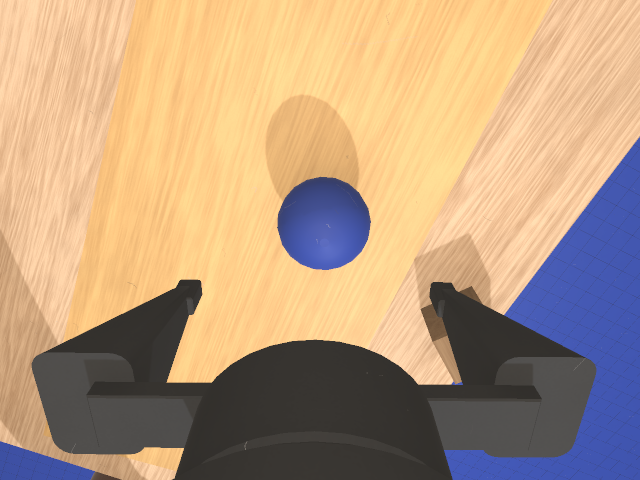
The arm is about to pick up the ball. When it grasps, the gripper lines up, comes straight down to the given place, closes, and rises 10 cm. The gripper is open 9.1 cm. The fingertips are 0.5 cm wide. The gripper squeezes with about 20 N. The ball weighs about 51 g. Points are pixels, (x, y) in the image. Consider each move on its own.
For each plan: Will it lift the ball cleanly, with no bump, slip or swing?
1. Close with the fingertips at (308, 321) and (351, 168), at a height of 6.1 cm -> No
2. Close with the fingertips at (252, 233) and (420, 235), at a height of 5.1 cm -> No
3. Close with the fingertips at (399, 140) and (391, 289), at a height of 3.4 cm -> No
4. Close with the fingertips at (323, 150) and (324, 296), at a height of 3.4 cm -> Yes
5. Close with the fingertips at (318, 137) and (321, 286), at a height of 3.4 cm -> Yes
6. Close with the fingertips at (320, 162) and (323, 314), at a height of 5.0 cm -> No
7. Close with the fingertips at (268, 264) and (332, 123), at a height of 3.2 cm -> No
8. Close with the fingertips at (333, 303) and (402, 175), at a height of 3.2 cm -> No
